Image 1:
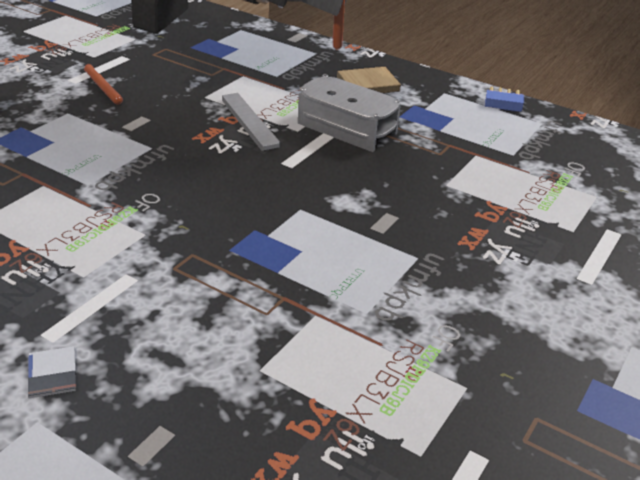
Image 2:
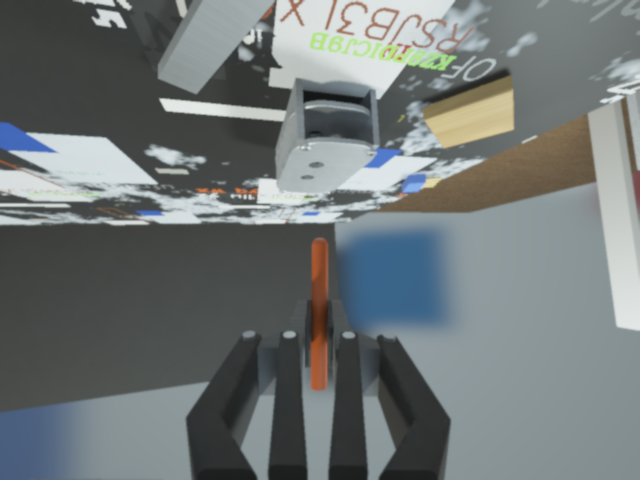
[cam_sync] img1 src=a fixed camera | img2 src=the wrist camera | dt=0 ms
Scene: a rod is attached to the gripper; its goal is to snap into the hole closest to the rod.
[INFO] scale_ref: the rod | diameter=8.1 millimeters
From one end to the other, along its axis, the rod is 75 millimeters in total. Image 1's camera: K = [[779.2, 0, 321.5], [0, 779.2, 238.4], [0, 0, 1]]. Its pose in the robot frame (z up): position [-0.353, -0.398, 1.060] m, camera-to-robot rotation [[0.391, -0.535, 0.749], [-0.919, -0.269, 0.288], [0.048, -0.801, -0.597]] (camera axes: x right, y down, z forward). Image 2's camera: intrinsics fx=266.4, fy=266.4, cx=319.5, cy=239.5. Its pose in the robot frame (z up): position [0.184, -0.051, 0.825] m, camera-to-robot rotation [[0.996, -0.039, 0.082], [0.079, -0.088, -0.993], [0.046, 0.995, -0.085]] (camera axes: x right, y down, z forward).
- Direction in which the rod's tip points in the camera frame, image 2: [0.01, -1.00, 0.08]
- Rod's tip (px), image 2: (319, 238)
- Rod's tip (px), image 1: (337, 49)
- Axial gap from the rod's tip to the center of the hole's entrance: 38.5 mm
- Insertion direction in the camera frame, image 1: [-0.05, 0.80, 0.60]
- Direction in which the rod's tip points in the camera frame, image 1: [-0.03, 0.77, 0.64]
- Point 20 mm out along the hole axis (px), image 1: (332, 70)
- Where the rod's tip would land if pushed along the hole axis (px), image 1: (334, 93)
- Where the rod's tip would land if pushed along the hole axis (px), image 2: (316, 166)
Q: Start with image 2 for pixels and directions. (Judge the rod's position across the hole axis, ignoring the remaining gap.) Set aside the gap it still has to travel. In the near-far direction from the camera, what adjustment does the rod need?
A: Move it nearer the camera.
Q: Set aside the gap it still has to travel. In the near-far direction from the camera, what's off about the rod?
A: It's too far from the camera.
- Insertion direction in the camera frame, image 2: [-0.05, -1.00, 0.08]
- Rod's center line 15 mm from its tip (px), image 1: (338, 31)
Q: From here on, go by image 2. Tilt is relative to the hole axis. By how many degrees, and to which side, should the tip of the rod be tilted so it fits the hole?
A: 3.1° to the left
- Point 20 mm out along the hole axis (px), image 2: (318, 202)
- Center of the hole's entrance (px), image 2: (316, 165)
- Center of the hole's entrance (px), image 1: (331, 92)
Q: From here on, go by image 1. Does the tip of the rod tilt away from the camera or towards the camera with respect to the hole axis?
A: Away
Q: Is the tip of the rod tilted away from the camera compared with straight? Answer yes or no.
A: yes
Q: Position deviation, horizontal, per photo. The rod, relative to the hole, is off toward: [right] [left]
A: Right
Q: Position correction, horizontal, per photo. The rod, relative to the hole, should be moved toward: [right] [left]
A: Left
